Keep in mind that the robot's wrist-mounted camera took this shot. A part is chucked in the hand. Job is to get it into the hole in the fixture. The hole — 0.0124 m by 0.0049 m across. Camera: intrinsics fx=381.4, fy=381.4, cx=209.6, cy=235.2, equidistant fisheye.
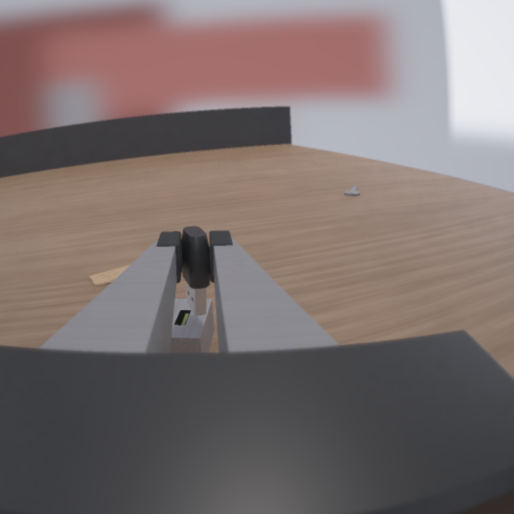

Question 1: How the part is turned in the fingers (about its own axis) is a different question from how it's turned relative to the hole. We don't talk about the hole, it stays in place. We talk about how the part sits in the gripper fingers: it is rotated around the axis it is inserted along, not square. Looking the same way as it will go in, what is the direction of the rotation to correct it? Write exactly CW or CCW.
CW
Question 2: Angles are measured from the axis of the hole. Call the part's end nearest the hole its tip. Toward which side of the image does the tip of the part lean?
Left
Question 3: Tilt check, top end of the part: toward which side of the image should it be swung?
Left
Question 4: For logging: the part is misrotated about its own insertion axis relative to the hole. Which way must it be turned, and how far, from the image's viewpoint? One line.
clockwise 27 degrees
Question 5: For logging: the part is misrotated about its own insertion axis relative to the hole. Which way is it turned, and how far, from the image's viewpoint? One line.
counterclockwise 27 degrees
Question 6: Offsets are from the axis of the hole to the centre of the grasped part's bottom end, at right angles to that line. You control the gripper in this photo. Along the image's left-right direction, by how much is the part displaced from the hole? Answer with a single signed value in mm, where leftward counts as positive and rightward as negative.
-5.8 mm
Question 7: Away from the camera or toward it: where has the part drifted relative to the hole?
Toward it
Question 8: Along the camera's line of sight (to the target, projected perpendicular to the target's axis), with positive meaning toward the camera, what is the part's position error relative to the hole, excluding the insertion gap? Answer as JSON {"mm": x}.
{"mm": 2.7}
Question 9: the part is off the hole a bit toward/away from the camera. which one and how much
toward, 2.7 mm
